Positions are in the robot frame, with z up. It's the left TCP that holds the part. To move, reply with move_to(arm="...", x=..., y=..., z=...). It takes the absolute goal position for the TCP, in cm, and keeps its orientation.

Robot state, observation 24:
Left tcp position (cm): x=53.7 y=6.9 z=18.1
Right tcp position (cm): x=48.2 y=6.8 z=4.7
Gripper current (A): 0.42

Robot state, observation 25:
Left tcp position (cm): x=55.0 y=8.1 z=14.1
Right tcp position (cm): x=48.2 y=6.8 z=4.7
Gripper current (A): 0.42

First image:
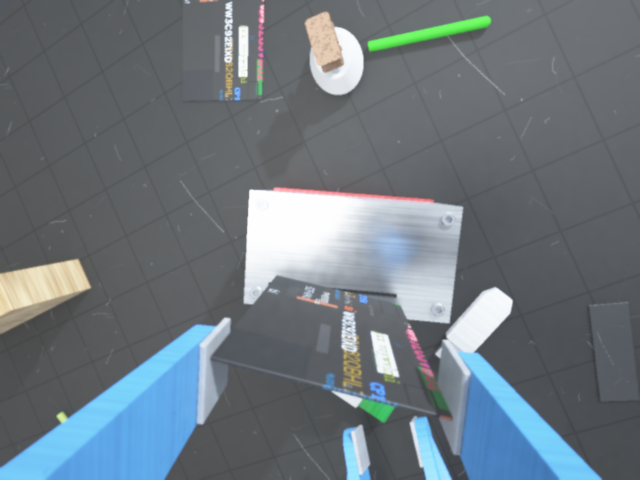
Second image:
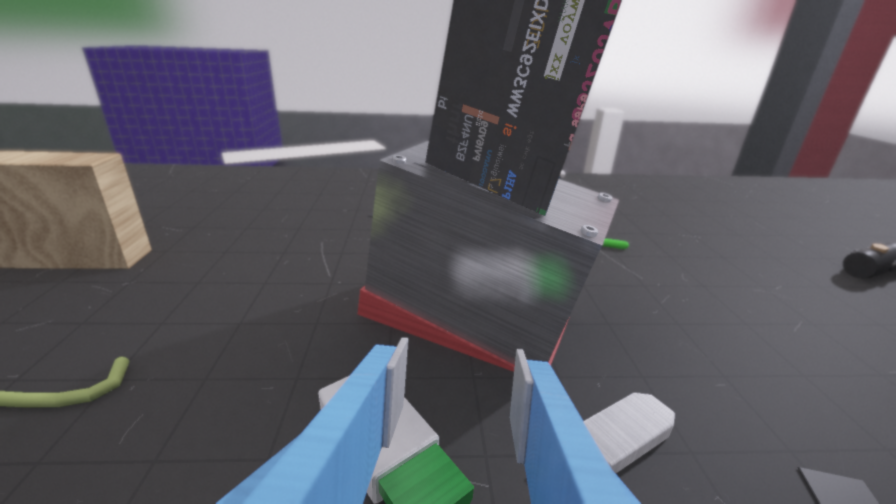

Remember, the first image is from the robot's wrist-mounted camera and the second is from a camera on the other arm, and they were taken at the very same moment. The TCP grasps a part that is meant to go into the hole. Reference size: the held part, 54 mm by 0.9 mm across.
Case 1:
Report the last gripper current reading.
0.42 A

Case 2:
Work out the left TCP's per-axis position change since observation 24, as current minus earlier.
x=1.3 y=1.2 z=-4.0

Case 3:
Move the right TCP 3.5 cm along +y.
move_to(arm="right", x=48.2, y=10.3, z=4.7)
